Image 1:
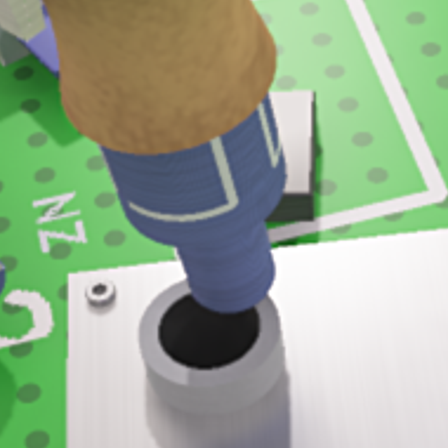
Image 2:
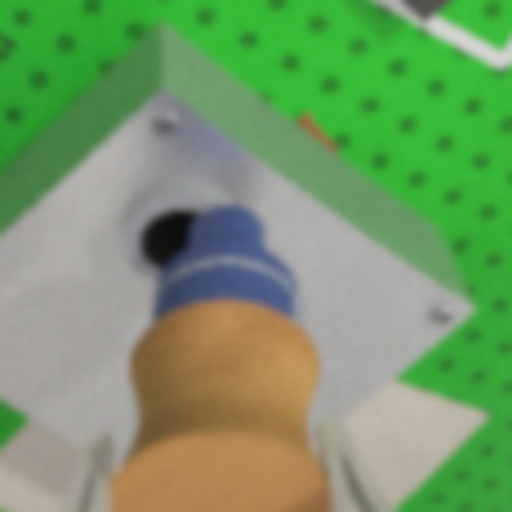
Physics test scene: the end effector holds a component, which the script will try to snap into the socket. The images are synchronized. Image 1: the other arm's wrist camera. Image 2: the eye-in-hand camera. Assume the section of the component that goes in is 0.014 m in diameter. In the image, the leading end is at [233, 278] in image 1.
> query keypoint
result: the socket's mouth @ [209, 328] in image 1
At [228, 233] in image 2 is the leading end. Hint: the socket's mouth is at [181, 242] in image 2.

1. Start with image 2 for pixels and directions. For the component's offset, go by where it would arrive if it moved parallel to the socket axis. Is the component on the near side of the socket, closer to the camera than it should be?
Yes
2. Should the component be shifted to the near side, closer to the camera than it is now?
No
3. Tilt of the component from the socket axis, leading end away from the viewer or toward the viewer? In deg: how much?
2 degrees away
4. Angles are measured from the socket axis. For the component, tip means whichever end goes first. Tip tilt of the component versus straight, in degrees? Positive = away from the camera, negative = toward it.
+2°
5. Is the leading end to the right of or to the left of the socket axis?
Right
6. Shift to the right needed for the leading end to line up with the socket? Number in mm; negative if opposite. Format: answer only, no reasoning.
-9.0
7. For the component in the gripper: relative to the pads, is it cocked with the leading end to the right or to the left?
Right
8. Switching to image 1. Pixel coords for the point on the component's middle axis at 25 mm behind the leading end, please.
[200, 171]
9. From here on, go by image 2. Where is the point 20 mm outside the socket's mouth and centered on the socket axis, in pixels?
[184, 301]
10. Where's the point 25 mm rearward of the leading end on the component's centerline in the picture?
[226, 304]
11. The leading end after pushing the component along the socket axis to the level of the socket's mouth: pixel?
[227, 228]
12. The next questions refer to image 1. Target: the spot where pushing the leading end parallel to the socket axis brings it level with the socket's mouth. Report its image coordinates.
[234, 284]
